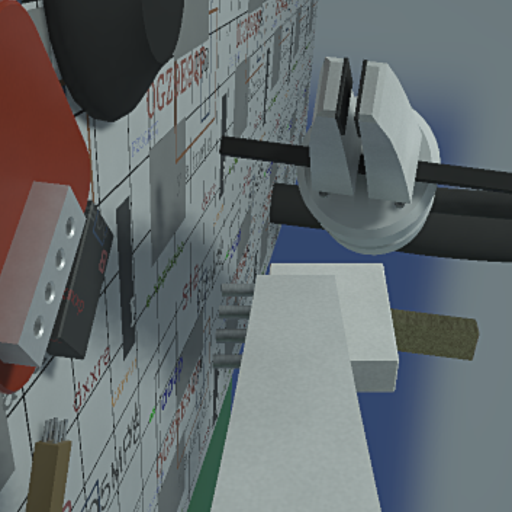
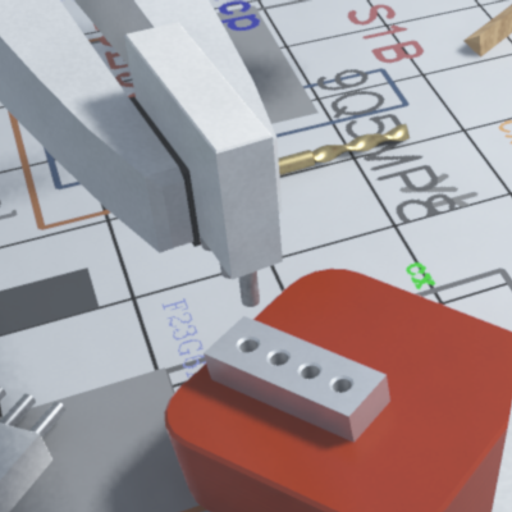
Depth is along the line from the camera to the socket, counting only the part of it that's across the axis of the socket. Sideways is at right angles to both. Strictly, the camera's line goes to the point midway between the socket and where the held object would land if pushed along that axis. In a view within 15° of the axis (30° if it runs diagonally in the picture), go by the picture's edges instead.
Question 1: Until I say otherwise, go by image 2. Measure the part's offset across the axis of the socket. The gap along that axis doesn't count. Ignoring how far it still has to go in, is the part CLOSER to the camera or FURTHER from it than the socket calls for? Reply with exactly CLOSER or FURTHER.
CLOSER
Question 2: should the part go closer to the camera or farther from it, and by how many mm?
farther from the camera, 4.6 mm
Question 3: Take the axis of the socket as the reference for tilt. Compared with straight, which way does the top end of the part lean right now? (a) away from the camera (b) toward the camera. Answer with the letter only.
b
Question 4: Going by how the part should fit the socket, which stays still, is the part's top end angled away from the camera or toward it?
The top end is angled 5.5 degrees toward the camera.
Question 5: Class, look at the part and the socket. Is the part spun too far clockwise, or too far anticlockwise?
clockwise
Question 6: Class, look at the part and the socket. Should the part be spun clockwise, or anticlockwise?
anticlockwise
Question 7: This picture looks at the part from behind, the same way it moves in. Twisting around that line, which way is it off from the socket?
Clockwise.
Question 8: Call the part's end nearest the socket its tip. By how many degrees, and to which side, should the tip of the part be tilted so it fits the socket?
5.5° to the right
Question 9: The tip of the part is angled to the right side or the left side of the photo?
It is angled to the left side.
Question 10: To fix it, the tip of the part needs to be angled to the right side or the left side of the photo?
It needs to be angled to the right side.
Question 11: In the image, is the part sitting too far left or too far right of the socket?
Left
